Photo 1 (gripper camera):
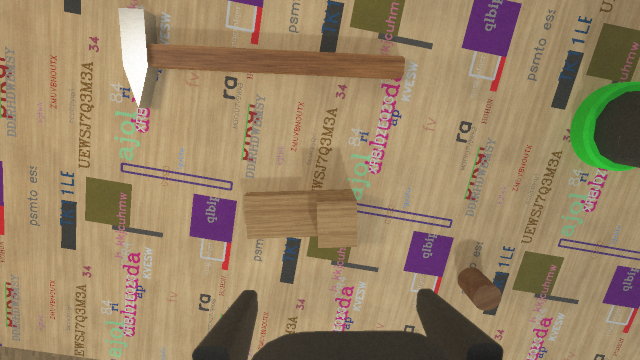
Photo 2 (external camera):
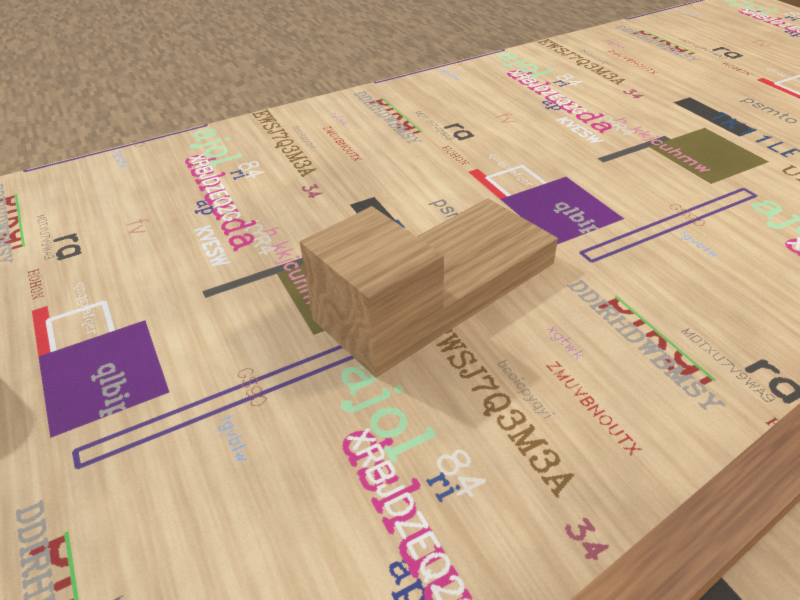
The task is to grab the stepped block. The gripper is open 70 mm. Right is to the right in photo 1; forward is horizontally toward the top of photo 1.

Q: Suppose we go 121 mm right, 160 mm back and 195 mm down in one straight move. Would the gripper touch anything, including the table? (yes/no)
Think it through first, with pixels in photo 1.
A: Path of the gripper's tip: (337, 300) to (428, 324)
Height above the table: 214 mm to 18 mm
Nothing is in the way.
Answer: no
